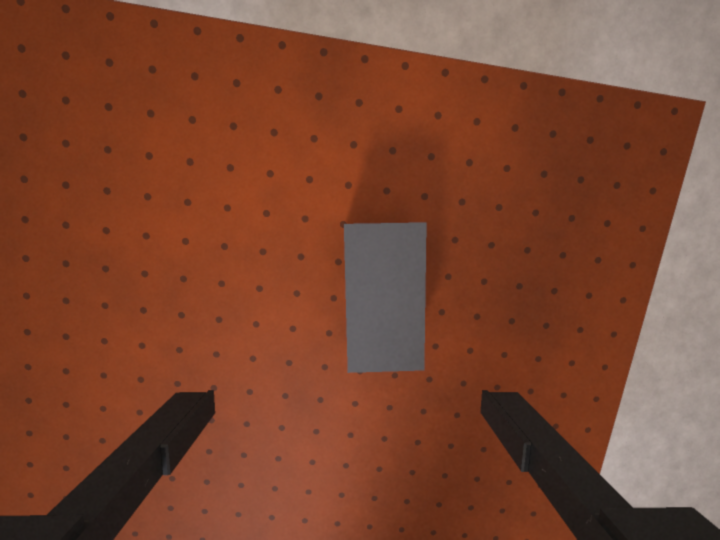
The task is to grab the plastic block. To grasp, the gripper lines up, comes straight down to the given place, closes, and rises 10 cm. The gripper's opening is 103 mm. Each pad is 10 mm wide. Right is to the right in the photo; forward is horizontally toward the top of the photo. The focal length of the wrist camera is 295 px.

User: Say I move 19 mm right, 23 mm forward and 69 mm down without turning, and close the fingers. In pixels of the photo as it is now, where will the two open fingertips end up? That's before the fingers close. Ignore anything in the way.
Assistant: (297, 298) and (465, 300)

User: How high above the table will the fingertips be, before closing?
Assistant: 31 mm

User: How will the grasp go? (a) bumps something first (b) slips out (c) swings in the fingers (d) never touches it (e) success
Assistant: e
